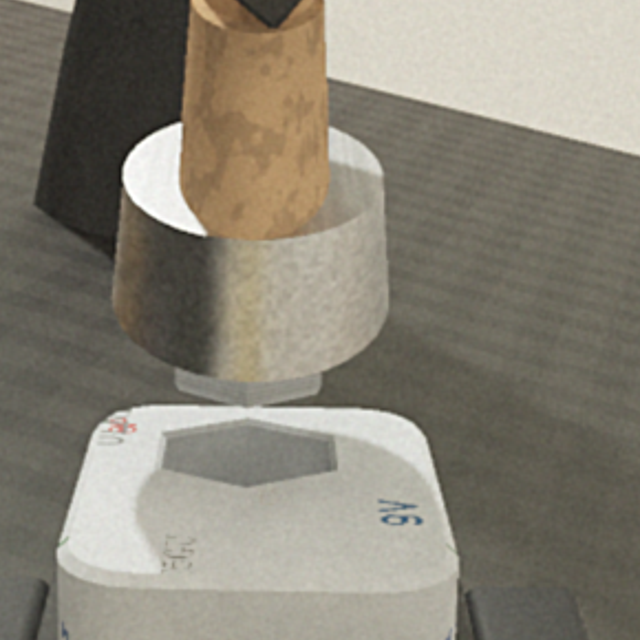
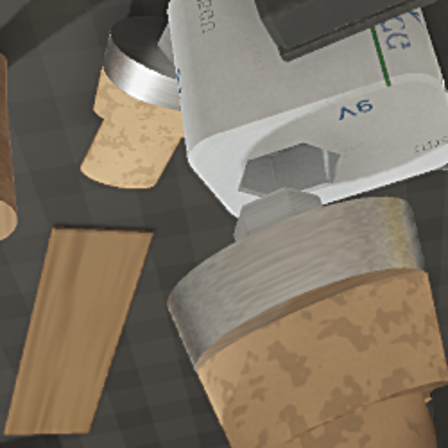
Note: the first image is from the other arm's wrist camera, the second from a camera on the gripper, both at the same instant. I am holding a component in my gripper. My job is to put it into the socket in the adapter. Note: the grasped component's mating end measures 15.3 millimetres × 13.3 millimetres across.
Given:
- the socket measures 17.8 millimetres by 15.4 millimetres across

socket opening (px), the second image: (290, 173)
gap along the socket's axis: 6.0 mm
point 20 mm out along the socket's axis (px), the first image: (249, 238)
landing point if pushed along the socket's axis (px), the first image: (247, 437)
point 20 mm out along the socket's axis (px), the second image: (313, 285)
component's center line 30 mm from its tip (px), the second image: (332, 385)
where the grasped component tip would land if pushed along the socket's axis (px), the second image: (269, 180)
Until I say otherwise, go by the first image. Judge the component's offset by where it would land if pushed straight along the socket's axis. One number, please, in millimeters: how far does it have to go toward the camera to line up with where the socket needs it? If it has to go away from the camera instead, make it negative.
+3.7 mm
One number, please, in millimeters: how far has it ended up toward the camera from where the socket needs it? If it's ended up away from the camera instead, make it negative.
-3.7 mm
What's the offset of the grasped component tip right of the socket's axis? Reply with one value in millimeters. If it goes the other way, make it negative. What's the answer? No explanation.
0.0
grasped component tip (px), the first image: (248, 375)
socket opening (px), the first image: (246, 450)
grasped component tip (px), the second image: (275, 212)
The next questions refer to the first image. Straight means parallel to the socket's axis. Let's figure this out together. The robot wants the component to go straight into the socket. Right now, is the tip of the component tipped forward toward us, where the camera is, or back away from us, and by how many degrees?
Back away from us, 7 degrees.
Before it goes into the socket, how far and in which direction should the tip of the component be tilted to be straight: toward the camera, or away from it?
7° toward the camera
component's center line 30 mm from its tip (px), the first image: (256, 63)
